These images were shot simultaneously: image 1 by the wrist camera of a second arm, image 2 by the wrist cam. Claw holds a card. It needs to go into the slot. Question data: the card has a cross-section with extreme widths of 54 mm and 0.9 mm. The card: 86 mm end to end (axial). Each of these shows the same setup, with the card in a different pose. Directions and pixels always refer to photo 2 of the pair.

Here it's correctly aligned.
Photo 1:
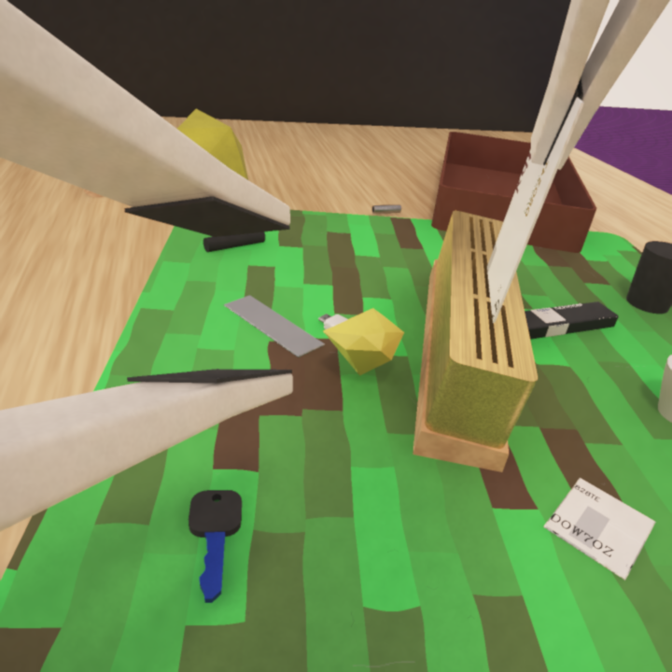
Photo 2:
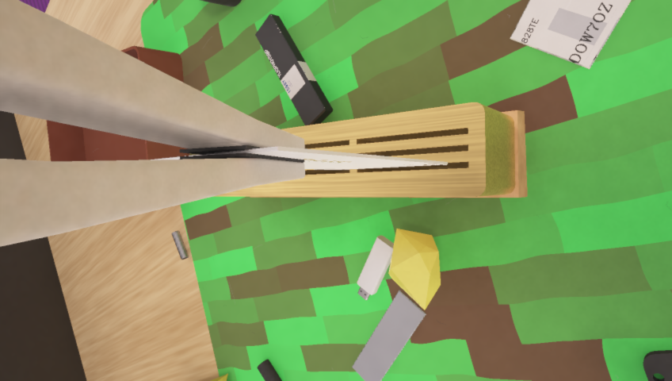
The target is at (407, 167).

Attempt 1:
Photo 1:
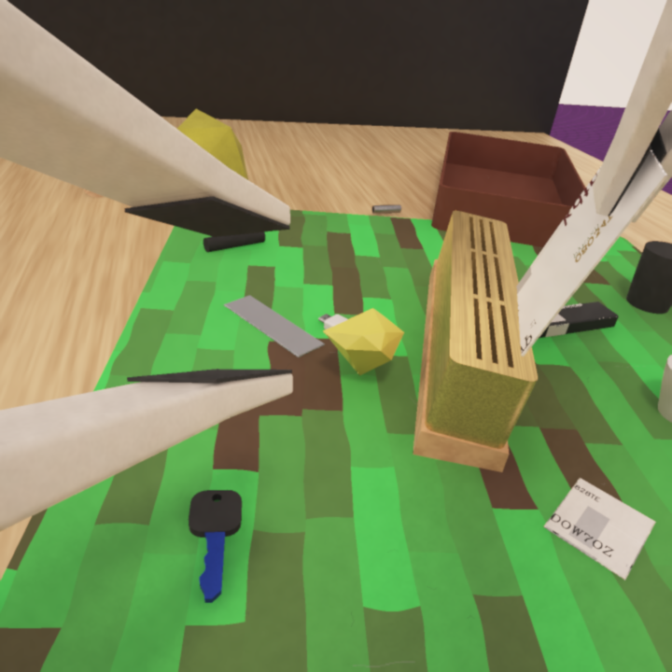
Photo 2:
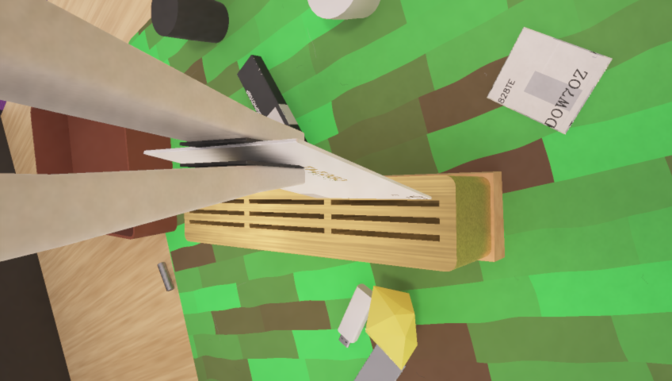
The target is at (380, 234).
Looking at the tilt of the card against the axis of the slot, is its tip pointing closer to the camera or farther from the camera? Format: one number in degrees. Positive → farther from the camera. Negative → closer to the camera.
8
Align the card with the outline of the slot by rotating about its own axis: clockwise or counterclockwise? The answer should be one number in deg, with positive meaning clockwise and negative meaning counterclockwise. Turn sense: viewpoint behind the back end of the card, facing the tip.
0
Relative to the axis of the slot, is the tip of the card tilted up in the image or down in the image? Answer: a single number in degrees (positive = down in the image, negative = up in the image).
9
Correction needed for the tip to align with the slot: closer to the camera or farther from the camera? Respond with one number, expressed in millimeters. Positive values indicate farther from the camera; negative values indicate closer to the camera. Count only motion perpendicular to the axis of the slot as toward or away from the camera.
2.9
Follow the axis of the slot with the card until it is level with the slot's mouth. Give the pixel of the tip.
(381, 196)
